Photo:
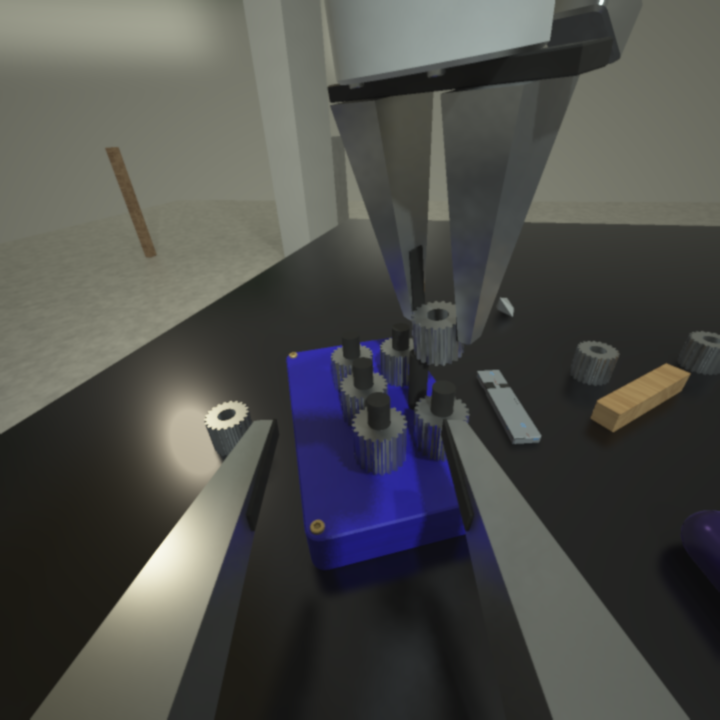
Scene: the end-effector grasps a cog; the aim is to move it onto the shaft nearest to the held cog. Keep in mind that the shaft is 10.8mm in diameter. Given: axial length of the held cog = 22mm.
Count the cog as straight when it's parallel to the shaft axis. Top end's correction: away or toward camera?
away
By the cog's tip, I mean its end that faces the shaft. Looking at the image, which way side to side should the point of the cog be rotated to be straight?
Left
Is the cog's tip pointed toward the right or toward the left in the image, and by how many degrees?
Toward the right, 4°
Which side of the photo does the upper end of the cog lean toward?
The left.
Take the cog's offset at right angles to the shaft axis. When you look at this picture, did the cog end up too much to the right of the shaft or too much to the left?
right
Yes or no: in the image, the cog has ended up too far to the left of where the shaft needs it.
No
